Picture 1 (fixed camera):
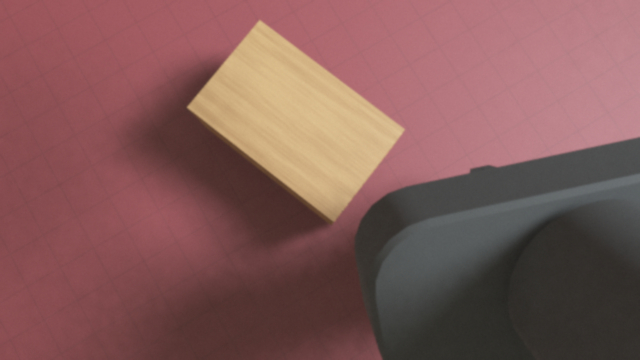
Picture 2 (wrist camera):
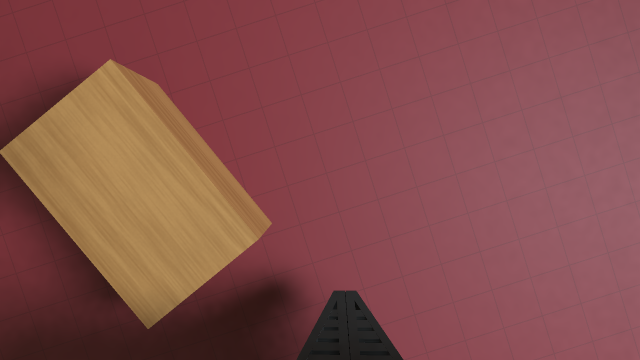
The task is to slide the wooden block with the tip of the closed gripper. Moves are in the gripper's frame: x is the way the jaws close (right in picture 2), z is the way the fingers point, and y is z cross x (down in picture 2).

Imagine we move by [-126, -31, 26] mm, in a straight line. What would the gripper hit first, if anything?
The wooden block

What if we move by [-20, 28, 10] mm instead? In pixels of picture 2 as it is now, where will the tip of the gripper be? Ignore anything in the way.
[291, 334]
